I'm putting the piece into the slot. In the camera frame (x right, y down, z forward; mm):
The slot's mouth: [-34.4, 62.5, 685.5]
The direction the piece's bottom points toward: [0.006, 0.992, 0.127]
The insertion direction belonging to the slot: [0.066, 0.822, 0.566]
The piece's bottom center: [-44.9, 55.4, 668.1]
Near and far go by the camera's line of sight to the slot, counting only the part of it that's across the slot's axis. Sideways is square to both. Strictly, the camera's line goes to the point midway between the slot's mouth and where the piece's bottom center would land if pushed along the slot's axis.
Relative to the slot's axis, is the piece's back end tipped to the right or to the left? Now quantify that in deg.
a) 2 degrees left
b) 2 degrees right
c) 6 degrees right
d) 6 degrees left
c
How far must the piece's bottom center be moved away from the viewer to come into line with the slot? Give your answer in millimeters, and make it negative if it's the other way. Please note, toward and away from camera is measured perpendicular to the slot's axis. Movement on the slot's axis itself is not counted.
+9.1
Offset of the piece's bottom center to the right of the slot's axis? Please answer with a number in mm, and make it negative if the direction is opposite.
-10.7
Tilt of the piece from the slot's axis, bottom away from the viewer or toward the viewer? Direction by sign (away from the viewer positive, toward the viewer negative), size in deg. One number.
-27
